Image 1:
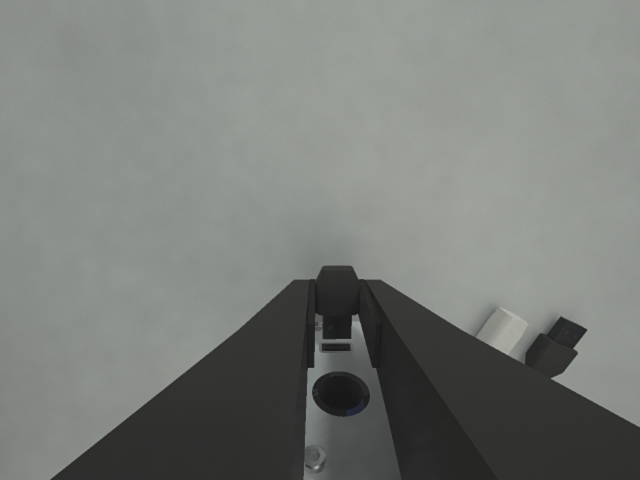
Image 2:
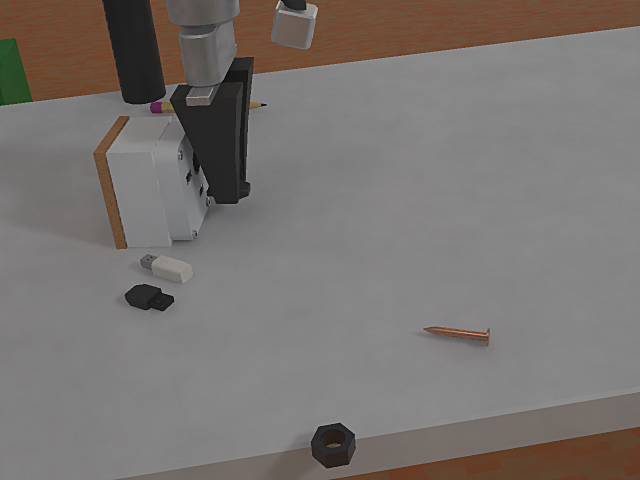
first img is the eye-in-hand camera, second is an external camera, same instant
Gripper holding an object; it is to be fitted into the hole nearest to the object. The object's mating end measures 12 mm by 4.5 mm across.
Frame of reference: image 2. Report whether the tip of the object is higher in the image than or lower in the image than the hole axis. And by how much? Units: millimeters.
0.0 mm
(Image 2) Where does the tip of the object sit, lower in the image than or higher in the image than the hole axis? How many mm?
0.0 mm
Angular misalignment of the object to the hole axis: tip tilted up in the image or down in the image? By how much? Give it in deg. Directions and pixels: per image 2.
0°
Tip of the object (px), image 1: (336, 336)
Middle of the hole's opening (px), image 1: (336, 347)
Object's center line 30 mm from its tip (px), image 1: (337, 270)
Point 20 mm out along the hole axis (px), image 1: (337, 305)
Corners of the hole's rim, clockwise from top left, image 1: (321, 343), (350, 343), (351, 351), (321, 351)
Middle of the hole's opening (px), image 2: (201, 190)
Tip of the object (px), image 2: (208, 190)
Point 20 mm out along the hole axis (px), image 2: (227, 189)
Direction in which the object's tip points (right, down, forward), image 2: [-0.99, 0.02, 0.11]
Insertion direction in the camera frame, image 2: [-0.99, 0.02, 0.11]
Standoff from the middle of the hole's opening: 5.4 mm
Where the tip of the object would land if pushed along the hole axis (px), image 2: (201, 190)
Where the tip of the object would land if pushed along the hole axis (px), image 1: (336, 347)
